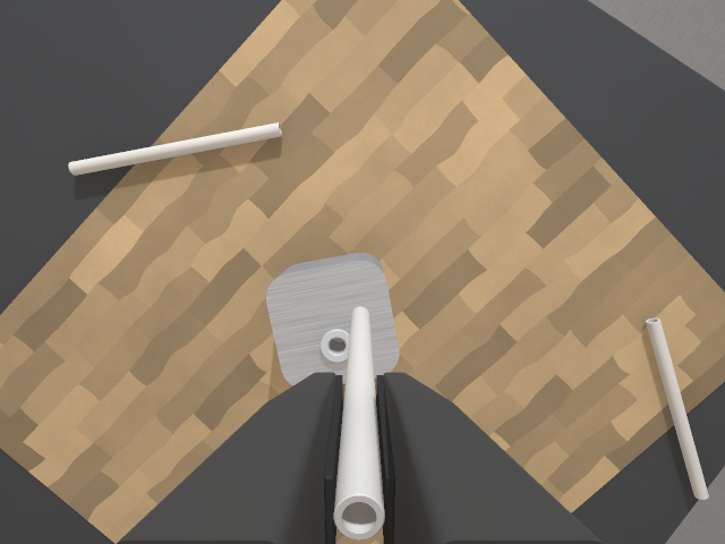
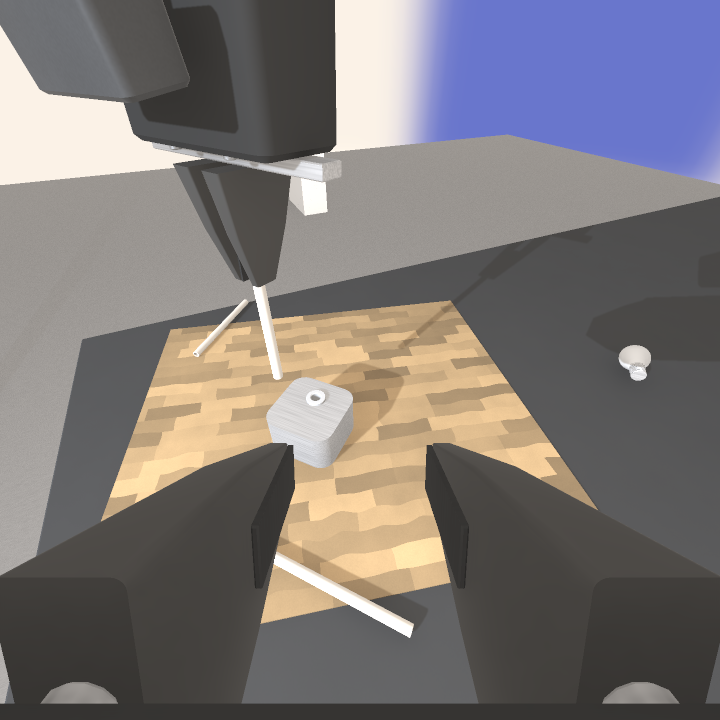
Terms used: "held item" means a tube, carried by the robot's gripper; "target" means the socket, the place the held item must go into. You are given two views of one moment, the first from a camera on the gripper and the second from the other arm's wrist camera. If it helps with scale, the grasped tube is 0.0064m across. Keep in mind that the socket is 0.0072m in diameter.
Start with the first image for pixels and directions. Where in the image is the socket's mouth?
(337, 346)
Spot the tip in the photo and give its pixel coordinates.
(360, 315)
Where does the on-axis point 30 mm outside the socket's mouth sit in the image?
(332, 372)
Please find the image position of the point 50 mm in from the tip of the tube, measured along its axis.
(360, 366)
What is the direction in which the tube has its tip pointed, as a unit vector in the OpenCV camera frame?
[0.00, -0.14, 0.99]
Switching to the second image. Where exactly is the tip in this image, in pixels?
(278, 376)
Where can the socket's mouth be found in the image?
(315, 396)
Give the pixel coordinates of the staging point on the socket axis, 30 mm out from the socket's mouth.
(312, 367)
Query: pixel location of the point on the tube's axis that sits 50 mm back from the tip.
(264, 313)
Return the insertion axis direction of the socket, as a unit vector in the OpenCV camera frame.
[0.00, 0.75, 0.66]
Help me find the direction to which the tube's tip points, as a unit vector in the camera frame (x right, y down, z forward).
[0.00, 0.75, 0.66]
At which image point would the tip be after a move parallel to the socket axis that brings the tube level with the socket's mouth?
(285, 409)
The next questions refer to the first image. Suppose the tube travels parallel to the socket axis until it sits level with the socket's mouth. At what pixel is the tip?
(360, 296)
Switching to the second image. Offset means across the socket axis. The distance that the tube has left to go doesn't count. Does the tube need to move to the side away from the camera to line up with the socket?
Yes
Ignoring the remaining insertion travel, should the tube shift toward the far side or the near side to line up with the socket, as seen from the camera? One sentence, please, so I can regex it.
It should shift toward the far side.
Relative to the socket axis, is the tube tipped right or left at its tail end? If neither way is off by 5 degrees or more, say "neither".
neither
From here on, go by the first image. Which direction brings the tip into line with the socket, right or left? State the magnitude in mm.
left, 8 mm
